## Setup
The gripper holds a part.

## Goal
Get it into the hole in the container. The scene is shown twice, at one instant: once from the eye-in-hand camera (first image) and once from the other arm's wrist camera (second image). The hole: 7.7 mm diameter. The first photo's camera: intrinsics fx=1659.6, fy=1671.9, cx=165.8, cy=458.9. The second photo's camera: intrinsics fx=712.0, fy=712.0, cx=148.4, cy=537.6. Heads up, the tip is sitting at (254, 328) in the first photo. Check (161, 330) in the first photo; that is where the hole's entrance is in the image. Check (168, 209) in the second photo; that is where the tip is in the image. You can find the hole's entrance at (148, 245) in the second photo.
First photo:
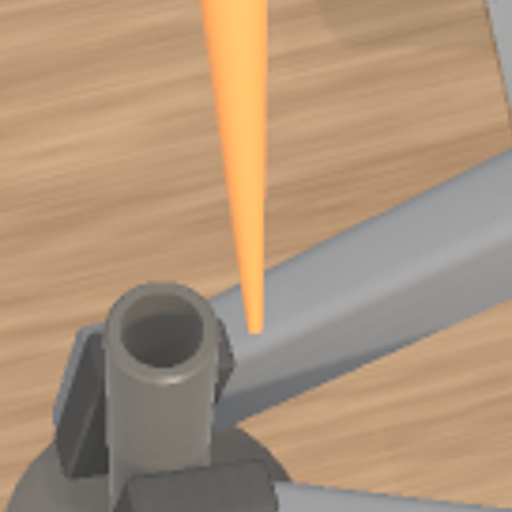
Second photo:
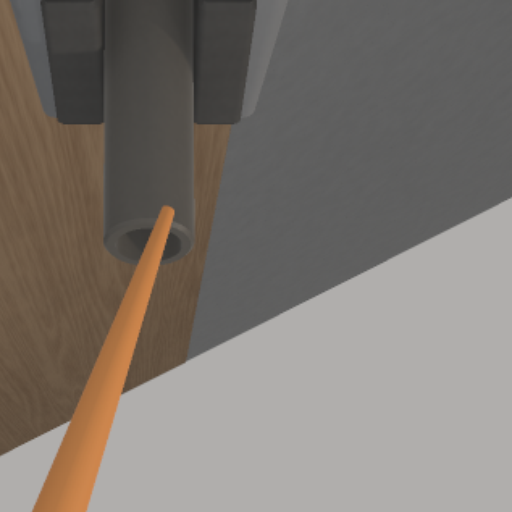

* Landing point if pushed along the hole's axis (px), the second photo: (168, 206)
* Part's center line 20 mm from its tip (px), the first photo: (243, 148)
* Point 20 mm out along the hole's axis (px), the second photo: (148, 414)
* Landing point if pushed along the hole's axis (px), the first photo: (254, 330)
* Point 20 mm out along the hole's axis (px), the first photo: (165, 208)

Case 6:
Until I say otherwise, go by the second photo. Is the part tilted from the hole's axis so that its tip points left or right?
Right

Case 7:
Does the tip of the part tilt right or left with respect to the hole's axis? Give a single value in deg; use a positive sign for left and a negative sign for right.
-19
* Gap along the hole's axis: 0 mm
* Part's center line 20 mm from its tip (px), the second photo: (104, 387)

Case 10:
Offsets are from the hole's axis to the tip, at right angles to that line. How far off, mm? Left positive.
-2 mm

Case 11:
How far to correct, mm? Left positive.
2 mm

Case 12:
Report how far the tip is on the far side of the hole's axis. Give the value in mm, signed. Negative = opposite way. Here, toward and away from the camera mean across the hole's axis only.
-8
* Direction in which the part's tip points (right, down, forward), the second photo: [0.33, -0.94, 0.07]

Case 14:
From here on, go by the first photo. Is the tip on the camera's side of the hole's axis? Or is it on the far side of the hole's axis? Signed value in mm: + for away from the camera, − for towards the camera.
1

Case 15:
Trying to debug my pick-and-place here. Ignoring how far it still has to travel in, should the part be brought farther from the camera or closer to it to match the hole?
Closer
